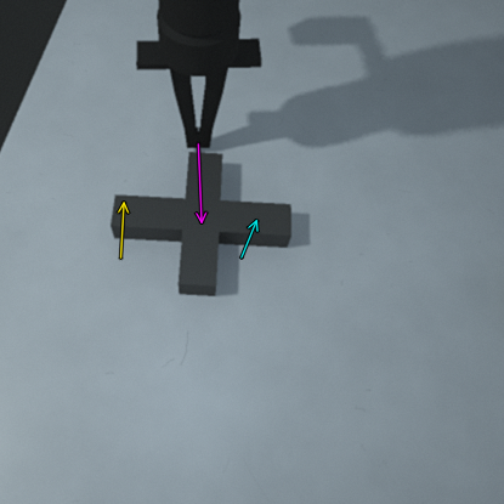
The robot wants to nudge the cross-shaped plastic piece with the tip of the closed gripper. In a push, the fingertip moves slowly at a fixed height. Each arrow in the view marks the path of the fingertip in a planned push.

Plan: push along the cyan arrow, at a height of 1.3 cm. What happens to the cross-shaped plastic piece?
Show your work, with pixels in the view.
The push goes from [241, 257] to [256, 220].
In the view, it goes mostly up.
The center of mass is at [201, 221].
The push's line passes right of the center of mass.
Pushing up, right of the center of mass, turns it counterclockwise.
Answer: It slides, and turns counterclockwise by about 15° (seen from above).
